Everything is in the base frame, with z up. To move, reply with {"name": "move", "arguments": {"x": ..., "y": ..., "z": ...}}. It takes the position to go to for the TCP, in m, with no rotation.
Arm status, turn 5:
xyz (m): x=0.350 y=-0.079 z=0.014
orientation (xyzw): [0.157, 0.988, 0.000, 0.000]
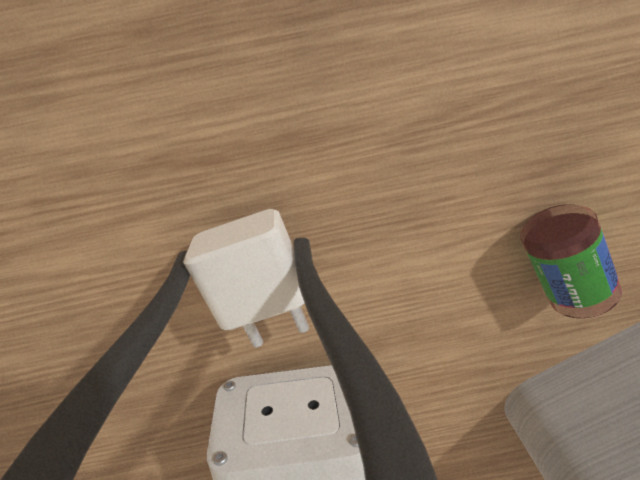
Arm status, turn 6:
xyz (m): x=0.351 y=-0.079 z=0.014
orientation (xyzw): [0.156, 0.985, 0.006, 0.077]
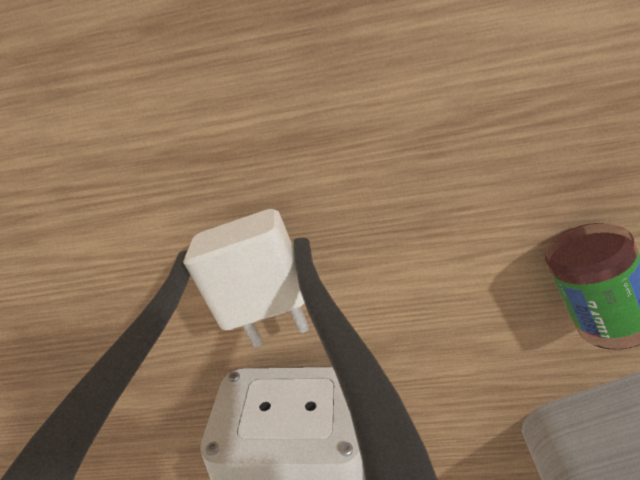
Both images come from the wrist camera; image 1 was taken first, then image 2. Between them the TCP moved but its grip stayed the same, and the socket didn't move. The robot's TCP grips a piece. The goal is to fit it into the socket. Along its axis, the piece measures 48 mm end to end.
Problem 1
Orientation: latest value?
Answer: [0.156, 0.985, 0.006, 0.077]

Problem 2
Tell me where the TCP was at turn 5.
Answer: x=0.350 y=-0.079 z=0.014
